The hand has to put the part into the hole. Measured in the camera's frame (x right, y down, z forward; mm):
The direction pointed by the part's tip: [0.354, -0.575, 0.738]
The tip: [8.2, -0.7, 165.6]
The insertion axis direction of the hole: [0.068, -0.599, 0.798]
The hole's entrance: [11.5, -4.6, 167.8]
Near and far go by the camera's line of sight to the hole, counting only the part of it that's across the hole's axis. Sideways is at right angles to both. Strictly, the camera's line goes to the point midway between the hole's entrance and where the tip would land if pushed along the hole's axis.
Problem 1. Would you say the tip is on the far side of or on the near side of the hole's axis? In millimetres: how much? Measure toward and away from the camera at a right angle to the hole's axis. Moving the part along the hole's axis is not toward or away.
Far side, 2 mm
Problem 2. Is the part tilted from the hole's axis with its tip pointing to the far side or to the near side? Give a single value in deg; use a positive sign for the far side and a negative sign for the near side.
-0.9
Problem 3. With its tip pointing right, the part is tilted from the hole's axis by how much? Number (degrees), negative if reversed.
16.8
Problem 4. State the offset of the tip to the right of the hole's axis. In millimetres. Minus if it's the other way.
-3
